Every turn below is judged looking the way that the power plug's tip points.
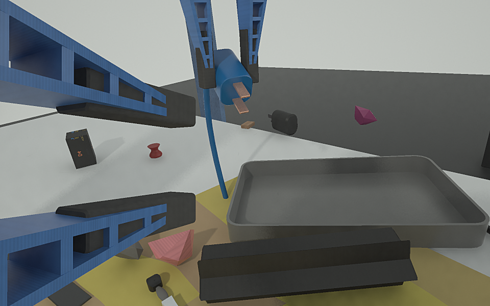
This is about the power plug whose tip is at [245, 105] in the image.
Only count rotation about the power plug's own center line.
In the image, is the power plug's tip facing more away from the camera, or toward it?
toward
